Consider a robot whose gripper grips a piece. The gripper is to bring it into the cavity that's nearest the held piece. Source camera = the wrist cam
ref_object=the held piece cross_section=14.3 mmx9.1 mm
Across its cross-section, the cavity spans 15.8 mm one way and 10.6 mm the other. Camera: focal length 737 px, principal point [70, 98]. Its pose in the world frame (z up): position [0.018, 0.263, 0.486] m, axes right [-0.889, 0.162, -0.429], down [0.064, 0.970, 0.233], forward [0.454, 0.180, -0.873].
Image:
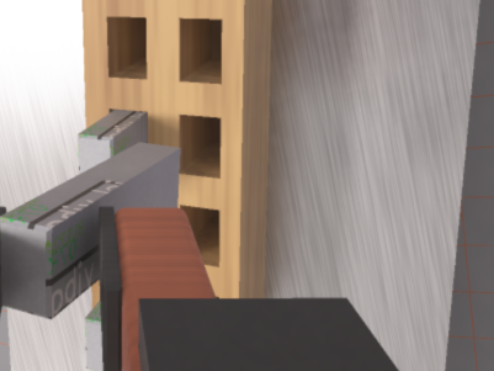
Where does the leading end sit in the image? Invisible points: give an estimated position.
[159, 177]

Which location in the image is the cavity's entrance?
[199, 146]

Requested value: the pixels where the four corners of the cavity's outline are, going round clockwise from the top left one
[179, 114], [221, 117], [220, 178], [179, 173]

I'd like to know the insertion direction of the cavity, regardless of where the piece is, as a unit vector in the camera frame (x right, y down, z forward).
[0.43, -0.23, 0.87]

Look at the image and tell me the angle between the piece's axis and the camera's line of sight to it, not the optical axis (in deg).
27

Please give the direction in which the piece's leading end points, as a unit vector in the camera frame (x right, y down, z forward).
[0.48, -0.16, 0.86]

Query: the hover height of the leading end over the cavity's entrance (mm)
32.4

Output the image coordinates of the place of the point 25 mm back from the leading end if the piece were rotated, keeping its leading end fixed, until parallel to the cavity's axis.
[114, 222]

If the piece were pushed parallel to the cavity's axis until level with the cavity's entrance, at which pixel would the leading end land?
[201, 134]

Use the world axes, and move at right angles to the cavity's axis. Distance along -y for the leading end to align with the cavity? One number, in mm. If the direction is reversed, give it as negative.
-3.0

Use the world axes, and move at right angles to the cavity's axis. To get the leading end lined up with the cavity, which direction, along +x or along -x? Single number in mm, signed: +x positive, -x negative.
0.9

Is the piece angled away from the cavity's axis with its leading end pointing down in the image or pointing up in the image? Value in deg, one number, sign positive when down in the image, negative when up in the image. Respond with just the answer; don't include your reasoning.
4

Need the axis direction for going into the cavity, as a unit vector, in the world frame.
[0.00, 0.00, -1.00]

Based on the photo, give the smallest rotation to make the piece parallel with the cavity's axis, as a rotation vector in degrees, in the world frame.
[-4, -3, 0]

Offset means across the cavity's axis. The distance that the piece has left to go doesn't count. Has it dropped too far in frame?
No

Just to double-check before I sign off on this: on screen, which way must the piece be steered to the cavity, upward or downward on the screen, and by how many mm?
Downward, 3.1 mm

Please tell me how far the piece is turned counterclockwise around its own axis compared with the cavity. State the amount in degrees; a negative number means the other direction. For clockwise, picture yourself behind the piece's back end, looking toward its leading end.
-1

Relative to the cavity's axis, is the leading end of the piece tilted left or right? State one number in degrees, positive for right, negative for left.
3

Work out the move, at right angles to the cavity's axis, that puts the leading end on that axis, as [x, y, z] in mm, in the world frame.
[0.9, 3.0, 0.0]

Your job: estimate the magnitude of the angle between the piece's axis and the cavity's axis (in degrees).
5
